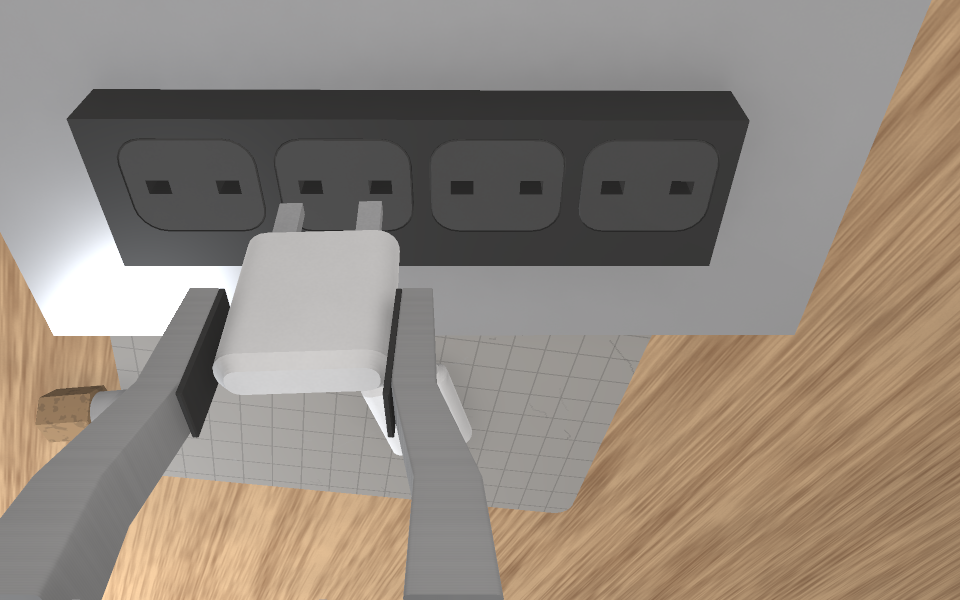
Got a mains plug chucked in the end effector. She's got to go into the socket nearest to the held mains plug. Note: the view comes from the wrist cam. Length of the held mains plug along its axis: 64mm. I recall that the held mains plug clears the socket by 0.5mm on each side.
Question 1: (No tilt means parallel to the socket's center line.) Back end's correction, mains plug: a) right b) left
b

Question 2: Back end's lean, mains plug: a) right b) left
a

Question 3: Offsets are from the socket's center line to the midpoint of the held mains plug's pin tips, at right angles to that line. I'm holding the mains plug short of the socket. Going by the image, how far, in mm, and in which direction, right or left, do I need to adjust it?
2.5 mm, right

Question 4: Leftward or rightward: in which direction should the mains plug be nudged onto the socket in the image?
Rightward

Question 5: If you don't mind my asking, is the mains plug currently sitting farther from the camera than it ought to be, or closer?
closer
